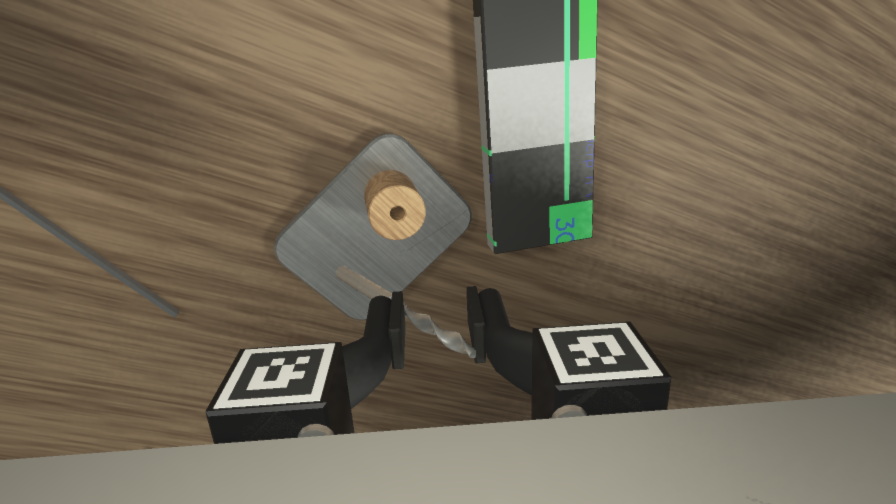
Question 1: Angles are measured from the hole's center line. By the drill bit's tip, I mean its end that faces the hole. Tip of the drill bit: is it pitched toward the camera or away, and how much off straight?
Toward, 7°
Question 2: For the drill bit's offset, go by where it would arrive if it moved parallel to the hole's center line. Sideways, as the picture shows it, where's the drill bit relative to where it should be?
Too far left
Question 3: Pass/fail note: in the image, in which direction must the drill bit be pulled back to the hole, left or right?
Right
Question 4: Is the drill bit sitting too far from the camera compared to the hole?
Yes
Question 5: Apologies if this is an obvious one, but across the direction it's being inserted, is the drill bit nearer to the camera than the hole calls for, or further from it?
further
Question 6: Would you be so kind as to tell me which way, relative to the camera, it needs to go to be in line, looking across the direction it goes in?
Toward the camera
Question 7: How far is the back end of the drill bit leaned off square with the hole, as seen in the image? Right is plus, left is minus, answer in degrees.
30°
